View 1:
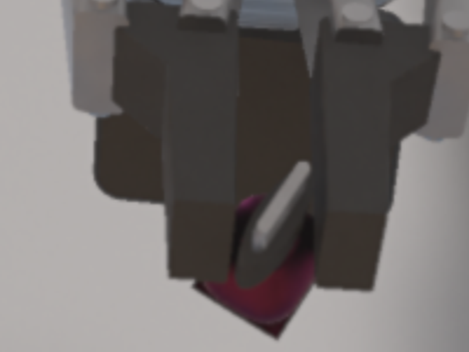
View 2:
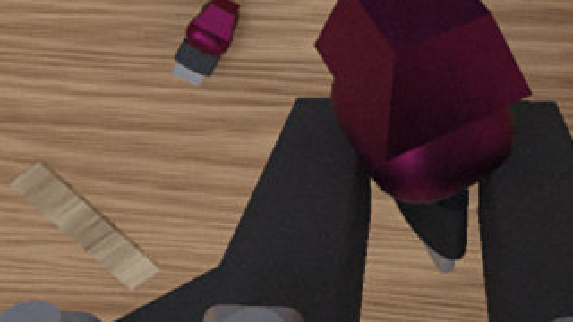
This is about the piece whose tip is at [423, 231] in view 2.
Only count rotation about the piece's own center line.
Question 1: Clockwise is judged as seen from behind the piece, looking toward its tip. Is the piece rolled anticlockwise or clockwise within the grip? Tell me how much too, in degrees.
Anticlockwise, 29°
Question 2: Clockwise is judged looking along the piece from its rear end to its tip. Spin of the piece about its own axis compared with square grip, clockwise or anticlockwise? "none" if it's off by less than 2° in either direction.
Anticlockwise
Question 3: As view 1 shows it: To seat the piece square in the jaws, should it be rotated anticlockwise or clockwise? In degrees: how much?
Anticlockwise, 29°
